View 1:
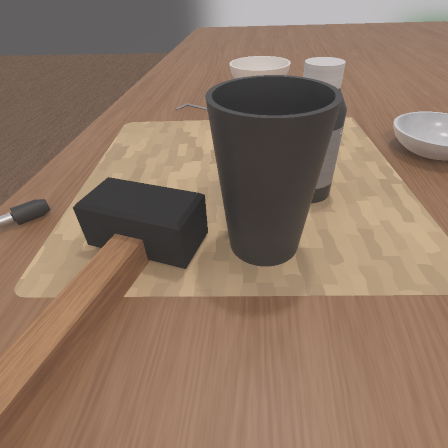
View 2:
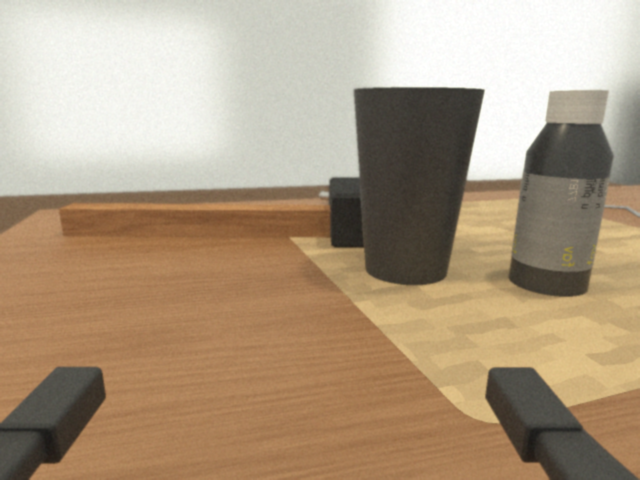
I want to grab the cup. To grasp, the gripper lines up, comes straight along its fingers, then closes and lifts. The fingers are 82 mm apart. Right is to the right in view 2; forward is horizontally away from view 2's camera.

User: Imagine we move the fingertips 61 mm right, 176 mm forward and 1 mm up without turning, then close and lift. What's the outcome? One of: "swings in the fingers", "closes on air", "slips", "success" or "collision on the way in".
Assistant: success

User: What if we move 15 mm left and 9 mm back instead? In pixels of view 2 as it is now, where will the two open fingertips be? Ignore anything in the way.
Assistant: (9, 408) and (426, 408)

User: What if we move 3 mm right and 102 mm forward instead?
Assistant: (220, 244) and (408, 244)
